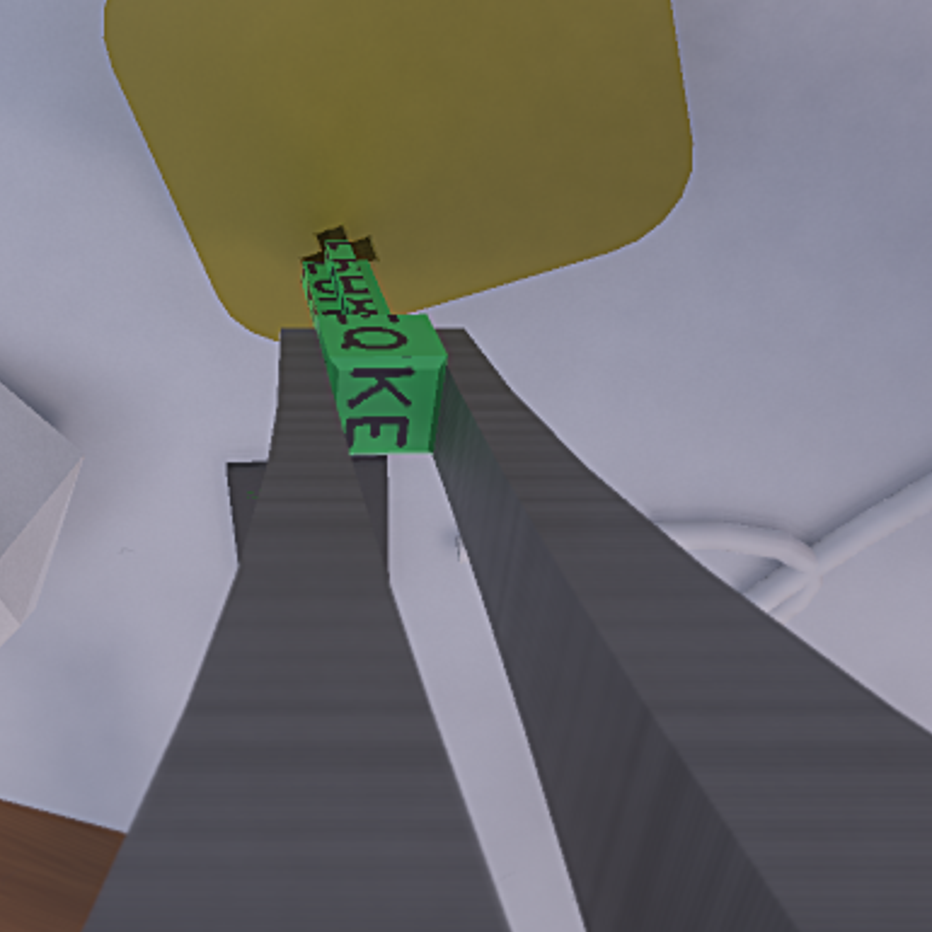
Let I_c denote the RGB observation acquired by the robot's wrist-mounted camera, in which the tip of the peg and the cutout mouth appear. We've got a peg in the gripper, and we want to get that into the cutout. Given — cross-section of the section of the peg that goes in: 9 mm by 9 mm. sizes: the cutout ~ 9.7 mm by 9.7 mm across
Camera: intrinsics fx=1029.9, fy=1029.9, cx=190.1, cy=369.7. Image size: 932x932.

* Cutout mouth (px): (339, 260)
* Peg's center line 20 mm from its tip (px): (358, 339)
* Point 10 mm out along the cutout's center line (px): (343, 296)
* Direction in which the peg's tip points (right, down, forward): [-0.03, -0.50, 0.86]
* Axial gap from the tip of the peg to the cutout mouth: 5 mm
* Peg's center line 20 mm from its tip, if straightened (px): (342, 350)
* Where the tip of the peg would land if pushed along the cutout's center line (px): (332, 251)
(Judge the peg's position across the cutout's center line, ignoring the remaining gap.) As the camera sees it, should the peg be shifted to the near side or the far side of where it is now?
the far side
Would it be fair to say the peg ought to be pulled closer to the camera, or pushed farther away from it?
pushed
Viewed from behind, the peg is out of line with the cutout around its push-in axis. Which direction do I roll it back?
Counterclockwise
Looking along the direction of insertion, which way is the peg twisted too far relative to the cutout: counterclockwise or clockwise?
clockwise
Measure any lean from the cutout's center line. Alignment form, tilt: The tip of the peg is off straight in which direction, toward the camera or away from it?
The tip is off straight by 4° away from the camera.
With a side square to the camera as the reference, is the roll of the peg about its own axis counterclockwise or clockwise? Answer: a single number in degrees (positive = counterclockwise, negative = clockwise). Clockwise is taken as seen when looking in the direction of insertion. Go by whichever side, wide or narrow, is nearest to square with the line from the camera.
-21
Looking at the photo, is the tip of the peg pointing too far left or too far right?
It's pointing too far left.
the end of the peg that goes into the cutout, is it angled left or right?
left
